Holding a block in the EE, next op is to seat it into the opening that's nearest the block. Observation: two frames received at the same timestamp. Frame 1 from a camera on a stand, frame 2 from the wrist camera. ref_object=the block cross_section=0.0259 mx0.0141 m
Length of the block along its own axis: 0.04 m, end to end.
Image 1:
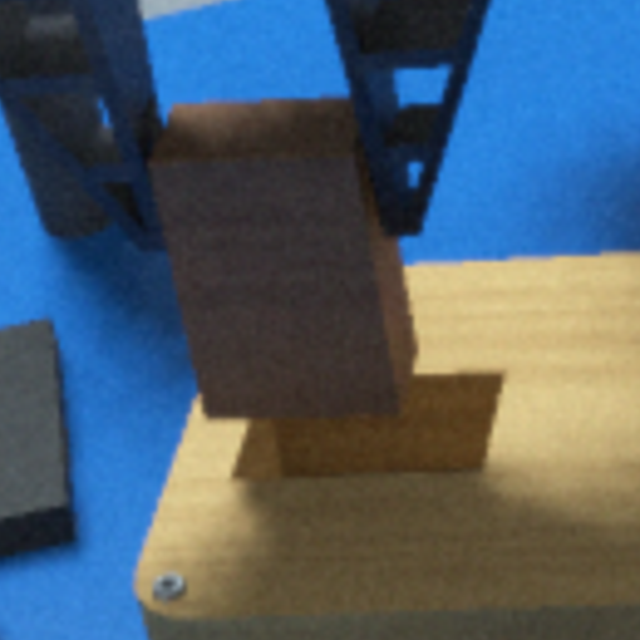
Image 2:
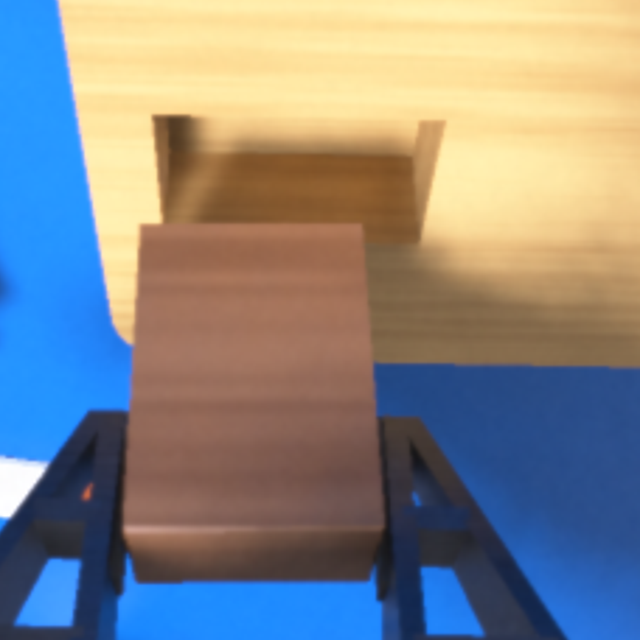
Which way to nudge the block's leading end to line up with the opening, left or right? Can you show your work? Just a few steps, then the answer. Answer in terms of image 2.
Leading end at (250, 259), opening at (294, 184)
Gap along the axis ≈ 9.0 mm
Pushed straight in, it lands at (251, 204)
Its miss has a component of 43.1 px left
Scale that way ≈ 8.04 px/mm
Offset = 43.1 / 8.04 = 5.4 mm
Answer: Right

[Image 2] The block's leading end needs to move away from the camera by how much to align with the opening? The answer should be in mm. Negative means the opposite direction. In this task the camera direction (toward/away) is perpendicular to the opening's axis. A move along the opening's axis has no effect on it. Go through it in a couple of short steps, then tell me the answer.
Image 2: leading end at (250, 259), opening at (294, 184)
Image 1: leading end at (312, 388), opening at (369, 425)
Let g be the gap along the axis, d the offset away from image 2's camera, and s the offset to the right in image 2
s ≈ -5.4 mm
In image 2 it looks 8.9 mm out along the axis: 0.73 g + 0.68 d + 0.02 s = 8.9
In image 1 it looks 6.2 mm out along the axis: 0.82 g - 0.55 d - 0.15 s = 6.2
Solving: g = 9.0 mm, d = 3.6 mm
Answer: -3.6

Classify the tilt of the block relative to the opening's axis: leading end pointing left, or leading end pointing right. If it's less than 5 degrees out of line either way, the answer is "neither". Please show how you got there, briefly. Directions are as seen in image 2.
Leading end at (250, 259)
30 mm back along its center line: (252, 476)
If it were straight, that would be at (246, 476)
The difference has a component of 6.2 px right
At about 9.21 px/mm, that's 6.2 / 9.21 = 0.7 mm
Its tail end leans asin(0.7 / 30) = 1° that way, so its leading end points left
Answer: neither

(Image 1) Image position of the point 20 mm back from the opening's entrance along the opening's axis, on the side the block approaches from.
(342, 299)

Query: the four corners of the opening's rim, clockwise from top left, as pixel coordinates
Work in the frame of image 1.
(261, 382), (506, 370), (483, 470), (229, 480)

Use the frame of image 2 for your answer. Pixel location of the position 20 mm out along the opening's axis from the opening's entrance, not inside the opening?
(295, 315)

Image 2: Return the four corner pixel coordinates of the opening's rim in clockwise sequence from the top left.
(151, 114), (446, 120), (419, 244), (163, 239)

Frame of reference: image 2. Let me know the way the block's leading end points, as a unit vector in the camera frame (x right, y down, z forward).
[-0.01, -0.87, 0.49]

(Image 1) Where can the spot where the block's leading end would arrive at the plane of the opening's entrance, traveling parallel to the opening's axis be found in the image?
(325, 443)
